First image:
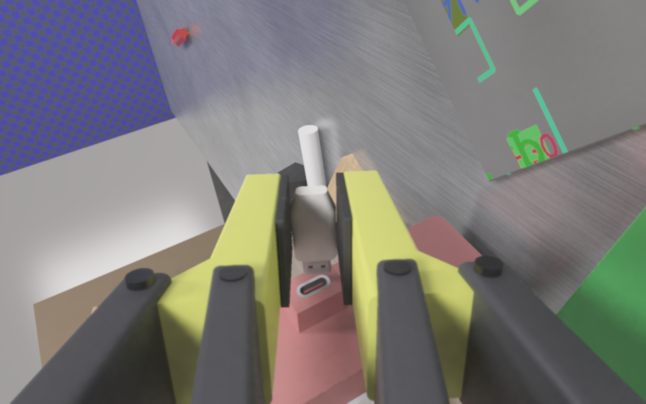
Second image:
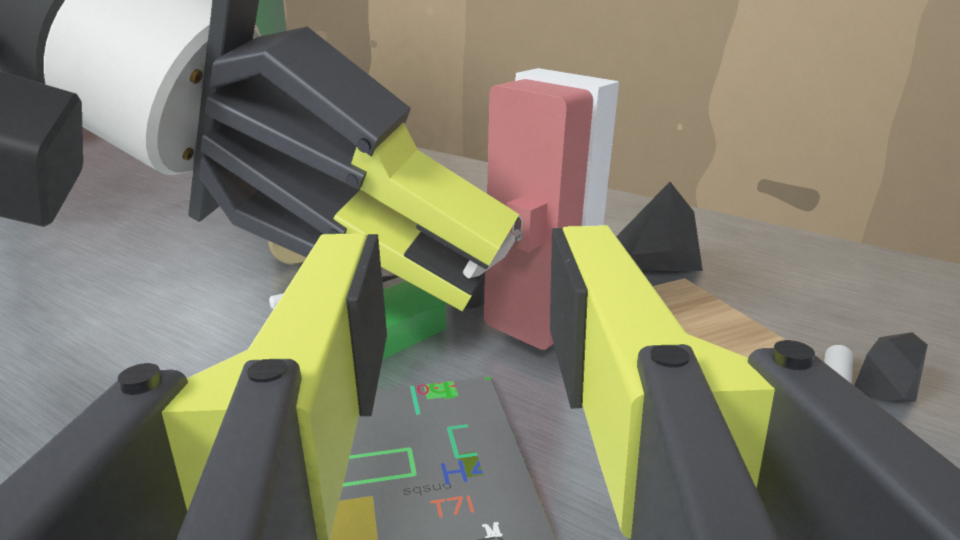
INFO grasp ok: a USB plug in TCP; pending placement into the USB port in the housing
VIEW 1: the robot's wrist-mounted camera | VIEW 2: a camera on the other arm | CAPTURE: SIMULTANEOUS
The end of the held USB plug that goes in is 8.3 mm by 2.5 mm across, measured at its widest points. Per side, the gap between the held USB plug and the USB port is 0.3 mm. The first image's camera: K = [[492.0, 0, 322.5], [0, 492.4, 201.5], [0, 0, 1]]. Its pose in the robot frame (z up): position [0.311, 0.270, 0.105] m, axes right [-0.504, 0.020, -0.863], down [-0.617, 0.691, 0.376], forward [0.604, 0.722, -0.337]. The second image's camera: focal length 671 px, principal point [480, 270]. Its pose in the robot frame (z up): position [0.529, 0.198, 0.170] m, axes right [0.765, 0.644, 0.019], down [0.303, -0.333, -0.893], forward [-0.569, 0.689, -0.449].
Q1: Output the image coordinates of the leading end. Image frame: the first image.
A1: [317, 271]
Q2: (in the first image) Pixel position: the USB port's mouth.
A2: [313, 286]
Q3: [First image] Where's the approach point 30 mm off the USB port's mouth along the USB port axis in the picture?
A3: [309, 219]
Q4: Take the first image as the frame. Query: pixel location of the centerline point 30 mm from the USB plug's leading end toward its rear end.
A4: [311, 192]
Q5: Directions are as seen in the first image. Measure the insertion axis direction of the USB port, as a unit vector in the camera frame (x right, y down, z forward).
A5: [0.02, 0.69, 0.72]
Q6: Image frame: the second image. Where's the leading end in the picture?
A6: [514, 237]
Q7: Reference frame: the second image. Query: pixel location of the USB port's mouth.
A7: [517, 227]
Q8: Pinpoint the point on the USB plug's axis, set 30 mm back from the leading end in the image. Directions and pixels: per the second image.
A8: [471, 268]
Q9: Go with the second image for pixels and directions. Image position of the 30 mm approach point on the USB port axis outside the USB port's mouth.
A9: [466, 251]
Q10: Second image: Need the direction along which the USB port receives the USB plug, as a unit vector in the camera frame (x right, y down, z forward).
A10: [0.64, -0.33, 0.69]
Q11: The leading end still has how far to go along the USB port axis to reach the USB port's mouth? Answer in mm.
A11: 3.7 mm
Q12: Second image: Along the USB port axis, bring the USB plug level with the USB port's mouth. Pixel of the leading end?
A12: [520, 234]
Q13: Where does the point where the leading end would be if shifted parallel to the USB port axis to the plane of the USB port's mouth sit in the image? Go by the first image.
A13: [317, 278]
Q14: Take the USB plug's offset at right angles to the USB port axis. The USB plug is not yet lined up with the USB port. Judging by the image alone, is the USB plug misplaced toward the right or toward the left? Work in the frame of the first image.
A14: Toward the right
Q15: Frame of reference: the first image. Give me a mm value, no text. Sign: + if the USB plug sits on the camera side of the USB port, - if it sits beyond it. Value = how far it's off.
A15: -2.6
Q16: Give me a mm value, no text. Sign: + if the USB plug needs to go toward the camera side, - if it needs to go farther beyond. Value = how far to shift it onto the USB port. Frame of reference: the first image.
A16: 2.6
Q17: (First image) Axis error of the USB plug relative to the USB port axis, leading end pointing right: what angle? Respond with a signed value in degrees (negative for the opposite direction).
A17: +1
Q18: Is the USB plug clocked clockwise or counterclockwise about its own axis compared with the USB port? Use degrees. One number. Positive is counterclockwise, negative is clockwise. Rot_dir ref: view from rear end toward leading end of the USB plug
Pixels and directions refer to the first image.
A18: -28
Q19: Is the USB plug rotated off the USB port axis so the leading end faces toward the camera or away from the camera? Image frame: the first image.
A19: Toward
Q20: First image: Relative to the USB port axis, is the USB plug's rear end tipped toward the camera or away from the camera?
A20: Away
